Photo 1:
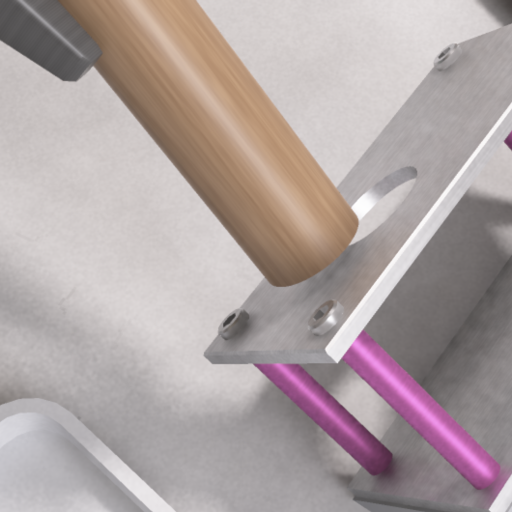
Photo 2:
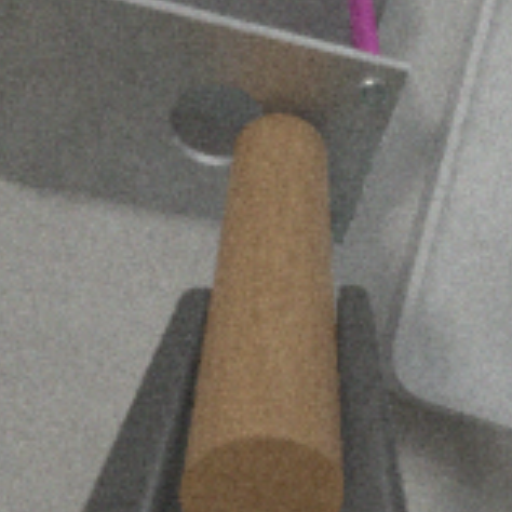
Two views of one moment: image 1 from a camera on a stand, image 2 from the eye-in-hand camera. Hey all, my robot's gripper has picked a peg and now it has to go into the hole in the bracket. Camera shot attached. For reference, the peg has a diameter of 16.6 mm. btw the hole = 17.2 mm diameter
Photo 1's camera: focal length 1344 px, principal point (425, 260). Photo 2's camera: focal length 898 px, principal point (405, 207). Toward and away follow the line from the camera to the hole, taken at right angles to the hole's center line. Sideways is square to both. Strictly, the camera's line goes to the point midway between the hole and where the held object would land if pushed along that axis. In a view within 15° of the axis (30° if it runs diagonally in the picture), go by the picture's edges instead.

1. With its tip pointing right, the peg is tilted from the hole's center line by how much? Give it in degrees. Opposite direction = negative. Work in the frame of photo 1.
-7
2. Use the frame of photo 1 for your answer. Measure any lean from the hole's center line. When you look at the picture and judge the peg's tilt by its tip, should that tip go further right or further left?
The tip should go further right.
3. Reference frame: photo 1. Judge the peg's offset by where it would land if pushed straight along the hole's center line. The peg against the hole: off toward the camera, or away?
toward the camera
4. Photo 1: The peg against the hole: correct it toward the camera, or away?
away
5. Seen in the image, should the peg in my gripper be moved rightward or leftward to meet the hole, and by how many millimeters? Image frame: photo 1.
Rightward, 11 mm
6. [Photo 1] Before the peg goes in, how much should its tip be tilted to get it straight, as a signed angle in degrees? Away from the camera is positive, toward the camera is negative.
-7°
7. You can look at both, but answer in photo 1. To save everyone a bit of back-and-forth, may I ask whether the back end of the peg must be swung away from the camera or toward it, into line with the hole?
Away
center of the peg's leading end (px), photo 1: (312, 248)
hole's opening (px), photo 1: (374, 206)
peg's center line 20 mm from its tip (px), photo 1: (234, 147)
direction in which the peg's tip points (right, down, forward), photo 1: [0.52, 0.72, 0.46]
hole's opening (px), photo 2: (218, 125)
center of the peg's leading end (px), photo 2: (280, 156)
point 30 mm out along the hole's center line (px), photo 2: (206, 237)
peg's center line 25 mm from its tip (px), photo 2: (276, 228)
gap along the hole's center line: 0.003 m
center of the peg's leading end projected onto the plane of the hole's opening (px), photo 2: (280, 146)
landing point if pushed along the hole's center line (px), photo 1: (326, 262)
